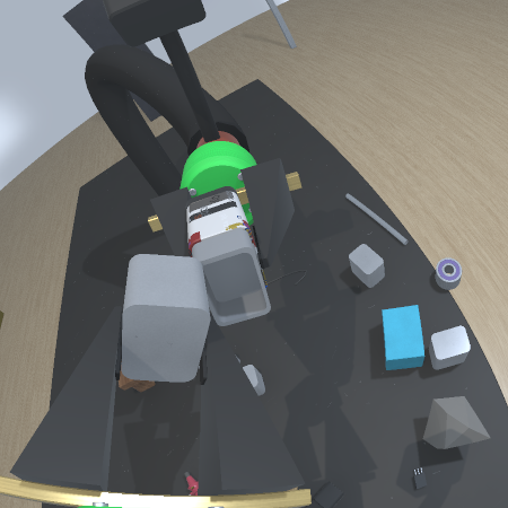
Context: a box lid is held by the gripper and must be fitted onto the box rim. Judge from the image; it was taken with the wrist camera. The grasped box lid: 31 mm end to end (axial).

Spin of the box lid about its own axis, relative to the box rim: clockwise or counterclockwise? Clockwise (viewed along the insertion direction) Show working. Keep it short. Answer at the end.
Across its leading end, its midline runs from (127, 293) to (196, 297)
Matched to the box rim, that would run from (131, 305) to (195, 284)
So it's rolled about 28° clockwise
Answer: clockwise

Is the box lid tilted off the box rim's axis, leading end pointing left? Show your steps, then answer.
Leading end at (162, 295)
30 mm back along its center line: (162, 345)
If it were straight, that would be at (159, 344)
The difference has a component of 3.1 px right
At about 2.58 px/mm, that's 3.1 / 2.58 = 1.2 mm
Its tail end leans asin(1.2 / 30) = 2° that way, so its leading end points left
Answer: yes

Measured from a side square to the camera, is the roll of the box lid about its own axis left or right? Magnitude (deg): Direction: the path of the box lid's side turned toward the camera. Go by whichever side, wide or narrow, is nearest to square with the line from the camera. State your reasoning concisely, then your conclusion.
Across its leading end, its midline runs from (127, 293) to (196, 297)
Square to the camera, that would run from (127, 295) to (197, 295)
So it's rolled about 5° right
Answer: 5 degrees right
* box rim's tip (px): (234, 289)
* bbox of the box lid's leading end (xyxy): [126, 252, 204, 330]
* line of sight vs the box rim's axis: 39 degrees
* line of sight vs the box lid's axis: 40 degrees
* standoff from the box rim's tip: 1.2 mm
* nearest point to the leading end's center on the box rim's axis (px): (234, 291)
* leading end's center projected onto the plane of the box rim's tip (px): (162, 293)
